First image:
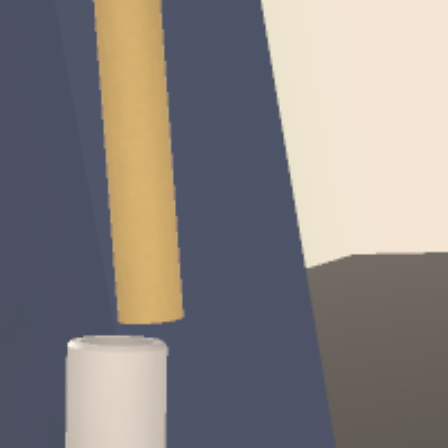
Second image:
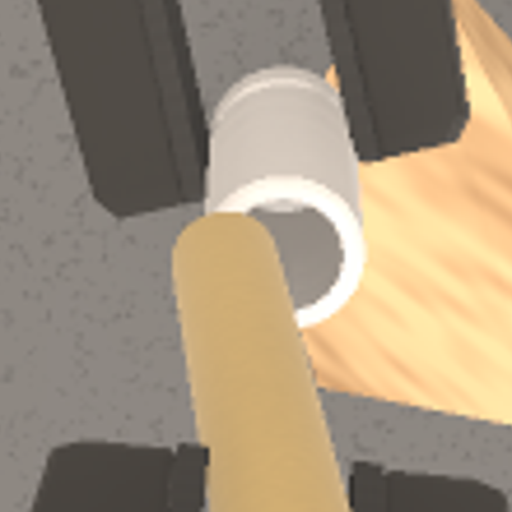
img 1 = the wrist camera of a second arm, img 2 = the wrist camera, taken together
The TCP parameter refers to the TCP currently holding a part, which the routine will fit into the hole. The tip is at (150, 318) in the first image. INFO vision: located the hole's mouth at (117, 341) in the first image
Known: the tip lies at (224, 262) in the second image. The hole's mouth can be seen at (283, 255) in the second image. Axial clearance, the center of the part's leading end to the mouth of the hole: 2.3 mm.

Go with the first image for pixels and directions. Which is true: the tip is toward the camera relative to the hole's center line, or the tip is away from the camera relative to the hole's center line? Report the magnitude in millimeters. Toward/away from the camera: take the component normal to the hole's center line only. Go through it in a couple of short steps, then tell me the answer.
The first image: tip at (150, 318), hole at (117, 341)
The second image: tip at (224, 262), hole at (283, 255)
Let g be the gap along the axis, d the offset away from the first image's camera, and s the offset to the right in the first image
s ≈ 3.0 mm
In the first image it looks 2.1 mm out along the axis: 0.99 g + 0.13 d = 2.1
In the second image it looks 0.3 mm out along the axis: 0.34 g + 0.91 d + 0.24 s = 0.3
Solving: g = 2.3 mm, d = -1.3 mm
=> toward, 1.3 mm
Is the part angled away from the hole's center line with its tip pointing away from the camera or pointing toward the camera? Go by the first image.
away
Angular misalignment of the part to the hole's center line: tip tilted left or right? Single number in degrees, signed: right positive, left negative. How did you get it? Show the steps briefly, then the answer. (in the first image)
Tip at (150, 318)
20 mm back along its center line: (134, 98)
If it were straight, that would be at (155, 98)
The difference has a component of 20.5 px left
At about 11.12 px/mm, that's 20.5 / 11.12 = 1.8 mm
Its tail end leans asin(1.8 / 20) = 5° that way, so its tip points right
=> 5
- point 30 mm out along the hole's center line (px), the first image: (123, 12)
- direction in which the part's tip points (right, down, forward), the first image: [0.07, 0.99, 0.10]
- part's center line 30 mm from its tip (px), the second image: (266, 451)
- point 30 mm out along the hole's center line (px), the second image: (283, 473)
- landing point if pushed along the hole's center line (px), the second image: (225, 248)
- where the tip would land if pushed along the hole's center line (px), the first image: (150, 343)
